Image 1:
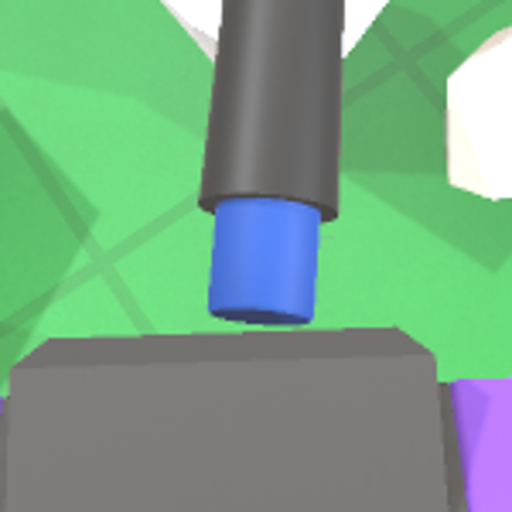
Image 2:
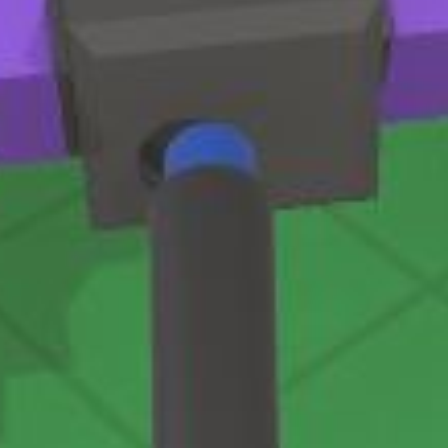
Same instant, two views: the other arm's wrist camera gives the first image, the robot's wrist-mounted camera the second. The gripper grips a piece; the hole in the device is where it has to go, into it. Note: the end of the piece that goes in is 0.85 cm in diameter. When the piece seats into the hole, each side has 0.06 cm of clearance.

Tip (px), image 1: (260, 317)
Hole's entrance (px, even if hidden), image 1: (287, 353)
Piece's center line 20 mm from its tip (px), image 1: (277, 77)
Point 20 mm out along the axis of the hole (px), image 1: (276, 112)
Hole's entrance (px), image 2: (186, 159)
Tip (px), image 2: (210, 157)
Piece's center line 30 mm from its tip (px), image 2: (214, 377)
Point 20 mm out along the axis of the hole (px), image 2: (212, 294)
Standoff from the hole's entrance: 2.6 mm
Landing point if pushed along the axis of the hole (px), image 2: (206, 141)
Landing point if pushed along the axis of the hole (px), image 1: (261, 351)
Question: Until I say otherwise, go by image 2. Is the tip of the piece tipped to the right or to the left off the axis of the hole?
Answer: Right
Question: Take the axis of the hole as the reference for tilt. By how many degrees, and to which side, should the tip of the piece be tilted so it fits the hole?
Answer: 6.4° to the left
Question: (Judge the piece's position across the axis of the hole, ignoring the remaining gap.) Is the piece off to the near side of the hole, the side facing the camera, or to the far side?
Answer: near
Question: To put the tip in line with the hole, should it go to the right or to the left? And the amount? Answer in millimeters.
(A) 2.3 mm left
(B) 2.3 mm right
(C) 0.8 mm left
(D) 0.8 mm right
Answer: A
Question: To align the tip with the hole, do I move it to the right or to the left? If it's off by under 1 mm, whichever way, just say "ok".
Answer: Left
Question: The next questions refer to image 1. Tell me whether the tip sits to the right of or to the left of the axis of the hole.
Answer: Left
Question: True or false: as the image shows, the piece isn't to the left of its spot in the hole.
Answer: False
